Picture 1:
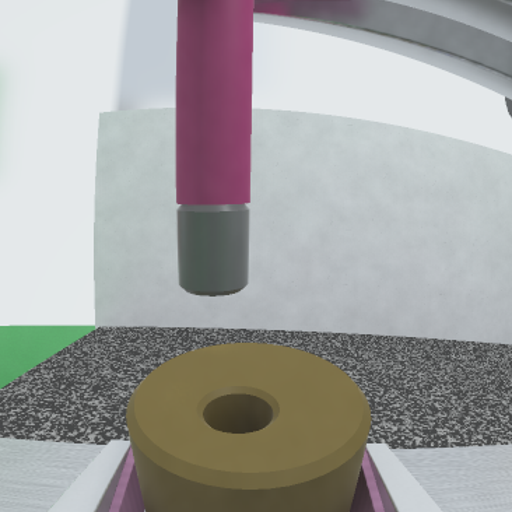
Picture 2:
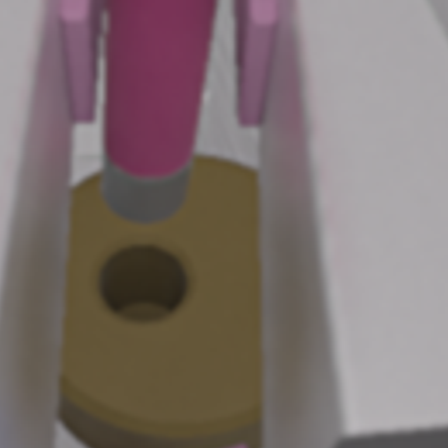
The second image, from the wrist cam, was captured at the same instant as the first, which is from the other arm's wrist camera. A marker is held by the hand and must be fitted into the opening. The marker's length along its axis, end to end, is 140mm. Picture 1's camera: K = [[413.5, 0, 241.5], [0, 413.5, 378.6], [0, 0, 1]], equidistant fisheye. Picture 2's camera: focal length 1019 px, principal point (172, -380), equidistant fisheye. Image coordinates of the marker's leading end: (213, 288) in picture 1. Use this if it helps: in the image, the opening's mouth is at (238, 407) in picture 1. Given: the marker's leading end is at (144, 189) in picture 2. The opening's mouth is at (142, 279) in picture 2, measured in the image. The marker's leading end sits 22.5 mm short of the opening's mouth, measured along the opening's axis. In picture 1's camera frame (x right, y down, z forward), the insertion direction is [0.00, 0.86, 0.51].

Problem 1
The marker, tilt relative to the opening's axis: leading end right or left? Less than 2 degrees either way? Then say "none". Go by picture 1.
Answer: none
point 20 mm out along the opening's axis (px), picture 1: (237, 305)
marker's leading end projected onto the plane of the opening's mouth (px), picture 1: (217, 403)
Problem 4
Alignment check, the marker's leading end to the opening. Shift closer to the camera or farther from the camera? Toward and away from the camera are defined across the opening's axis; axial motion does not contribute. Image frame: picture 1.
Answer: closer
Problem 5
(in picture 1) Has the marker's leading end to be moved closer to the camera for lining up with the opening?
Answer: yes
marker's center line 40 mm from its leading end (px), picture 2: (160, 12)
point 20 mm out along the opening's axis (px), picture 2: (141, 225)
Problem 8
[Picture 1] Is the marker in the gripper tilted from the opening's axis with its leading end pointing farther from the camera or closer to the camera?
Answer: closer
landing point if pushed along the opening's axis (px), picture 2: (145, 254)
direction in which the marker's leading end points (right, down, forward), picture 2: [-0.06, 0.86, 0.51]
